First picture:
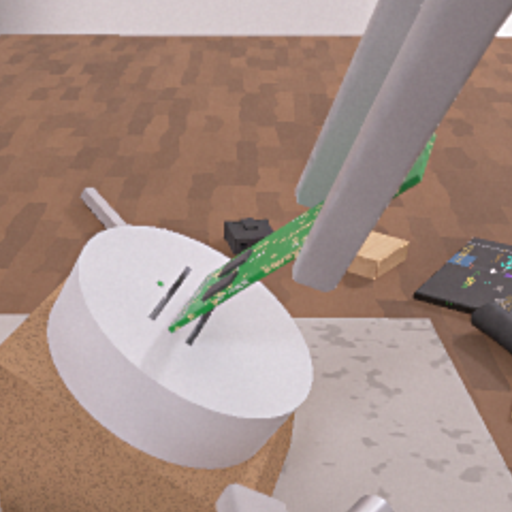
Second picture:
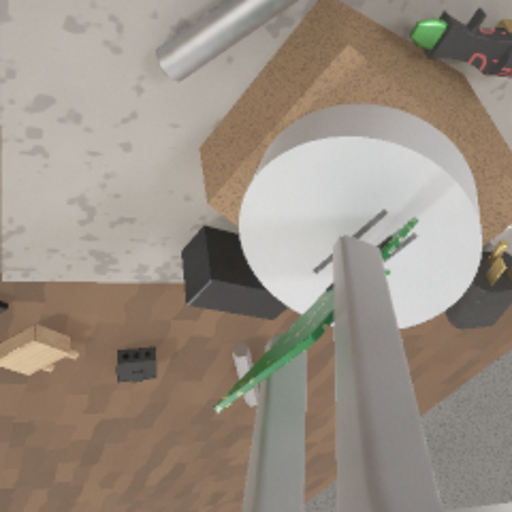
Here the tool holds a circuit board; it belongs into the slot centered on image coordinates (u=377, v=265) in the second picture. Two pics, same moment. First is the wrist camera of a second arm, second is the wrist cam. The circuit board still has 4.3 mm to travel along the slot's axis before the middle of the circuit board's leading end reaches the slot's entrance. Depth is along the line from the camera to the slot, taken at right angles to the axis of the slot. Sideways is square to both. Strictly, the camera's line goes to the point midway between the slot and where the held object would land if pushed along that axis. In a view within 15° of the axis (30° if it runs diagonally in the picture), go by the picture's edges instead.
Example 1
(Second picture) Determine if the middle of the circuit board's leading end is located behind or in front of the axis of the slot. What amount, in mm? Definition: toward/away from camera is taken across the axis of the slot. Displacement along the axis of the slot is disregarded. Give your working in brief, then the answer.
The second picture: tip at (376, 250), slot at (377, 265)
The first picture: tip at (189, 303), slot at (171, 291)
Let g be the gap along the axis, d the offset away from the second picture's camera, and s the offset to the right in the second picture
s ≈ -0.8 mm
In the second picture it looks -4.0 mm out along the axis: 0.64 g + 0.77 d = -4.0
In the first picture it looks 0.1 mm out along the axis: 0.86 g + 0.43 d - 0.29 s = 0.1
Solving: g = 4.2 mm, d = -8.7 mm
Final answer: 8.7 mm in front
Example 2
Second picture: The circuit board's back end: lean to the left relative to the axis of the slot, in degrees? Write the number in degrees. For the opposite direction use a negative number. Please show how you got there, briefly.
Tip at (376, 250)
50 mm back along its center line: (298, 335)
If it were straight, that would be at (358, 393)
The difference has a component of 66.0 px to the left
At about 4.62 px/mm, that's 66.0 / 4.62 = 14.3 mm
Its back end leans asin(14.3 / 50) = 17° that way, so its tip points to the right
Final answer: 17
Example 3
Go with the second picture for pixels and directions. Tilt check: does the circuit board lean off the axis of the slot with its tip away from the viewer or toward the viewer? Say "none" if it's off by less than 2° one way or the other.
Away
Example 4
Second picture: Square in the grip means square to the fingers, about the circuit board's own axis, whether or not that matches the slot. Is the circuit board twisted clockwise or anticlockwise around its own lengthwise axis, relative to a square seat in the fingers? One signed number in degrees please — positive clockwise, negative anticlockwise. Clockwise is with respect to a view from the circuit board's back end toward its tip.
13
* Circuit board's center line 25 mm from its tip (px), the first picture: (267, 254)
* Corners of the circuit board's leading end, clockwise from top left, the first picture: (206, 275), (209, 280), (170, 334), (166, 328)
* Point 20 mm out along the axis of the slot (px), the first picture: (209, 234)
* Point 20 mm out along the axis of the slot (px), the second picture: (371, 312)
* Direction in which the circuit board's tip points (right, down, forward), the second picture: [0.48, -0.26, 0.84]
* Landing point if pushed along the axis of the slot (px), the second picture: (377, 241)
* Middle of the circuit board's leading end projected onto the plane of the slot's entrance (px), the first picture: (181, 314)
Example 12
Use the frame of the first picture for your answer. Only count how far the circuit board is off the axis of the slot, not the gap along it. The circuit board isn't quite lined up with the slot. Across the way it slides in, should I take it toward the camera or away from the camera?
away
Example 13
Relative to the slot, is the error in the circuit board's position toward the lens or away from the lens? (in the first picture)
Toward the lens
